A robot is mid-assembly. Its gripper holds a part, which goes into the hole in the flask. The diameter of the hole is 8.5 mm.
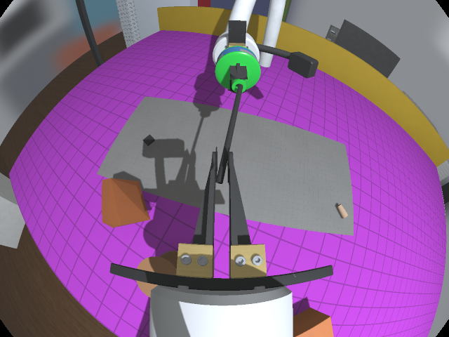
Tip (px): [240, 86]
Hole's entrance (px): [239, 87]
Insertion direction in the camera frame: [0.03, -0.85, 0.53]
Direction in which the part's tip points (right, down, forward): [0.20, -0.92, 0.35]
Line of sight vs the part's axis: 41°
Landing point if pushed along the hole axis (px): [240, 83]
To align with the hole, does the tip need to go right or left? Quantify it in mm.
2 mm left
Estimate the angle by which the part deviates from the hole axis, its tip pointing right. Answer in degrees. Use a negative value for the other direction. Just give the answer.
11
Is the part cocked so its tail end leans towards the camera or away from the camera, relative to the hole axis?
Away
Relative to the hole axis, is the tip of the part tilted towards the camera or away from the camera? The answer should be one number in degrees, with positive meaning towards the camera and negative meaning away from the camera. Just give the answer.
10
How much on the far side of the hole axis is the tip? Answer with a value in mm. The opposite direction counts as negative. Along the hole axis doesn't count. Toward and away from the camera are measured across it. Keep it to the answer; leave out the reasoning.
-4
